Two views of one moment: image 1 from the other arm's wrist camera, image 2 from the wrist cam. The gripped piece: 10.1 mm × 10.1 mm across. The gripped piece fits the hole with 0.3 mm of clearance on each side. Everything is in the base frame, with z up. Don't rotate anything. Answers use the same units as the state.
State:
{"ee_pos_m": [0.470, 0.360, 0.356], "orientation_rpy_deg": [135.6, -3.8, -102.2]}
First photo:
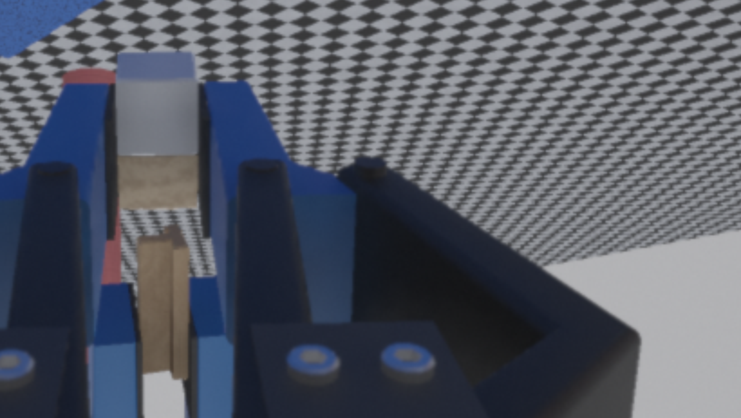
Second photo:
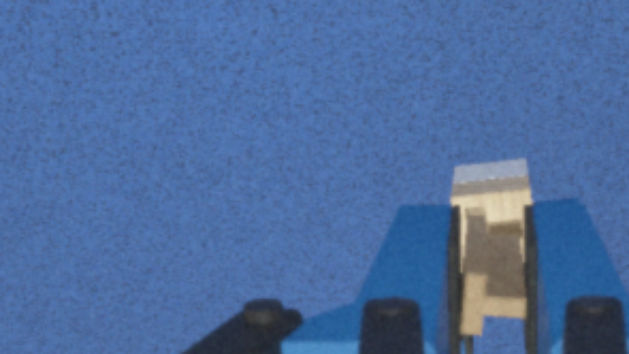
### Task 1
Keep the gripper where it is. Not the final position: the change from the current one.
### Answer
[0.000, 0.000, 0.000]
